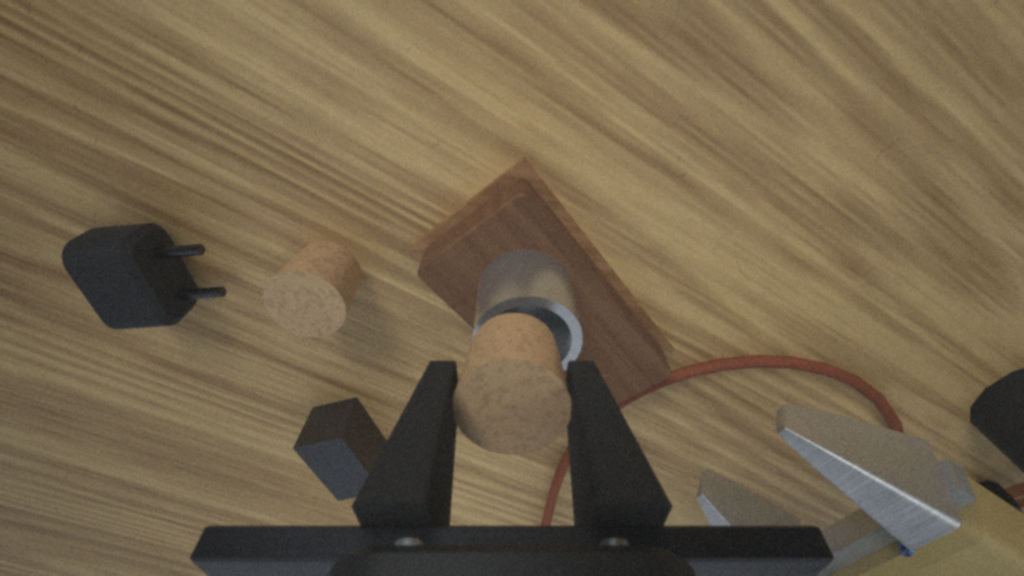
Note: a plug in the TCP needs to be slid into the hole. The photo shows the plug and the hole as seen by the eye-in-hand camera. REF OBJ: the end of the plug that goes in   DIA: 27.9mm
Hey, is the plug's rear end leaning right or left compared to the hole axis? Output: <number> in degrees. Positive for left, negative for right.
+1
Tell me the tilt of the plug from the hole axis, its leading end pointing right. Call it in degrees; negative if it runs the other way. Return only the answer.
+1
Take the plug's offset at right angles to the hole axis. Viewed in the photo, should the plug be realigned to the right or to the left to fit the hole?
Right
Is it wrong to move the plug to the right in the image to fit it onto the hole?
No
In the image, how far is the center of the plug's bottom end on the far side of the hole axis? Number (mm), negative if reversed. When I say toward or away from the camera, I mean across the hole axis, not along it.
-3.5
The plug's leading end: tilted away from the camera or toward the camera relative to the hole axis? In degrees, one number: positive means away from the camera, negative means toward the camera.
+8
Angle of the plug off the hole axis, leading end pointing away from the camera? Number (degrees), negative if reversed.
+8
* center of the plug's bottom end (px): [514, 350]
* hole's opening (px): [527, 342]
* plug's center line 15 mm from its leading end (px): [513, 380]
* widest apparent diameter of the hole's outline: 88 px
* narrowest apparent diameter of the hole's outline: 69 px
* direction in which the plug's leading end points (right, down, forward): [0.03, -0.41, 0.91]
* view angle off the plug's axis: 32 degrees
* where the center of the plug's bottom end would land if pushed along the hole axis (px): [514, 333]
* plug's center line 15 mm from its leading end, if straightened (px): [514, 386]
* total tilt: 8 degrees
